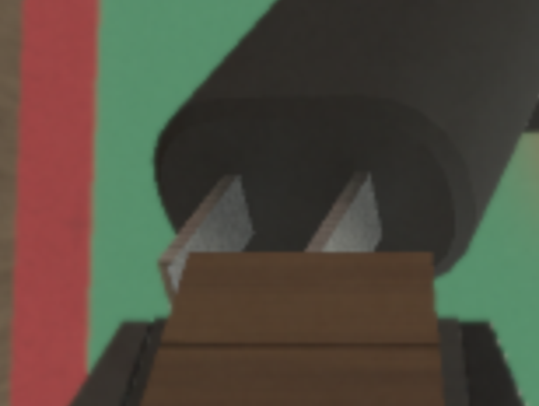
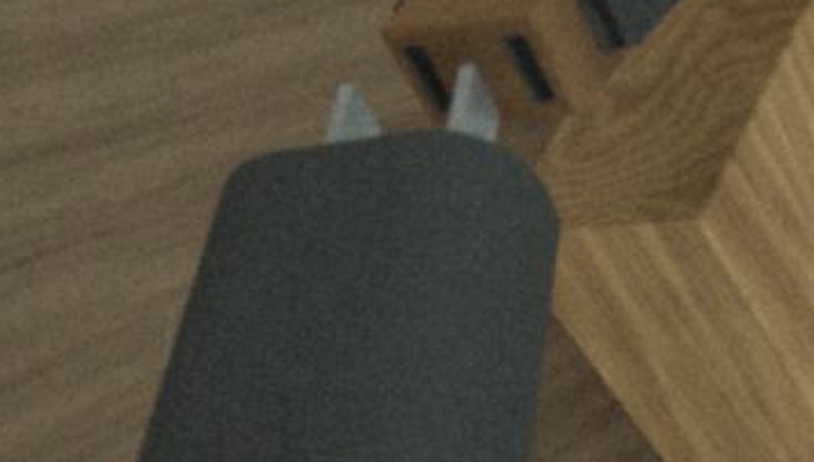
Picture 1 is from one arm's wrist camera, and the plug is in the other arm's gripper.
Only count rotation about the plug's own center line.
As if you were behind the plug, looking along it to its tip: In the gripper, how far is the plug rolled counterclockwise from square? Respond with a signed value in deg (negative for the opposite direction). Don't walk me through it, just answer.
0
